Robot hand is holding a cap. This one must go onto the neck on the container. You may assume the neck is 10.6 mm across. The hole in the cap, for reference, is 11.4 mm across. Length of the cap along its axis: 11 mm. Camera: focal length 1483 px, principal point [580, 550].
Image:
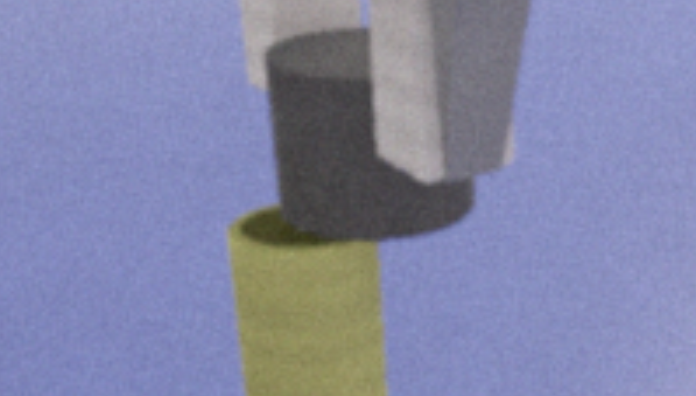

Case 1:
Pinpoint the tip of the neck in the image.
[302, 225]

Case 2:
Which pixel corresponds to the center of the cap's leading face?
[378, 207]

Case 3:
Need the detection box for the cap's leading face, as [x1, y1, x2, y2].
[279, 176, 475, 242]

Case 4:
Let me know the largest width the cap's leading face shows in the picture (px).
196 px

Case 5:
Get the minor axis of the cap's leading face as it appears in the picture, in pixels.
66 px

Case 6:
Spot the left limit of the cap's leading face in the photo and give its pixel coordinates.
[279, 212]

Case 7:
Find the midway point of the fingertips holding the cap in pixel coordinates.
[372, 122]

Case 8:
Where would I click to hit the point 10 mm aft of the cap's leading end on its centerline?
[369, 66]

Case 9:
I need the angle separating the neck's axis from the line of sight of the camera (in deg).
70°

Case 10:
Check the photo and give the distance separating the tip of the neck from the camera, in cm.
10.9 cm

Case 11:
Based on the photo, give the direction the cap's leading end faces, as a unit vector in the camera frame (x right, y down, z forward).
[-0.01, 0.85, 0.53]

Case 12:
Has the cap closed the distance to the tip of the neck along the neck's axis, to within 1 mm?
Yes

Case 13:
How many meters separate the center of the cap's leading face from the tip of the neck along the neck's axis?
0.000 m

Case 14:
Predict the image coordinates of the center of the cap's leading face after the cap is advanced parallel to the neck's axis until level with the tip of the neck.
[378, 210]

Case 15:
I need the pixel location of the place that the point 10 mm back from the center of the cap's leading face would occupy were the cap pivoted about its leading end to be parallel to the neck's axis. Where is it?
[370, 66]

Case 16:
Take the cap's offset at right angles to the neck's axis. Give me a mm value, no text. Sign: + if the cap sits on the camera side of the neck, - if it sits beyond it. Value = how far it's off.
-2

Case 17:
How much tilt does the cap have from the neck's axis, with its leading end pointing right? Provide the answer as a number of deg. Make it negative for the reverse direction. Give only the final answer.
+1

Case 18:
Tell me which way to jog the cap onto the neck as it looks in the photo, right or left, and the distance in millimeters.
Left, 5 millimeters

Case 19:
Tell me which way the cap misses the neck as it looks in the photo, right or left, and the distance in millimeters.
Right, 5 millimeters

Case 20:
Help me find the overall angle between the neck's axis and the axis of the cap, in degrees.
1°
